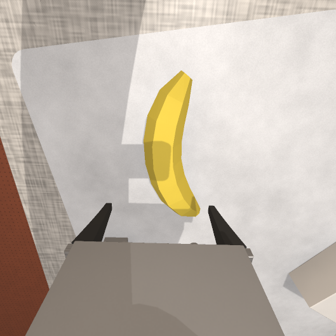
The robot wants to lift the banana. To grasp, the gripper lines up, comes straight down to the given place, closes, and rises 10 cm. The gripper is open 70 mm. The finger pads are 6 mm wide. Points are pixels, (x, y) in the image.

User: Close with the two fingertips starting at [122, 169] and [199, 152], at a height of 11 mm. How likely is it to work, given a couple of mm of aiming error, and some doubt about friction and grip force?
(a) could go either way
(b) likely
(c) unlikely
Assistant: b
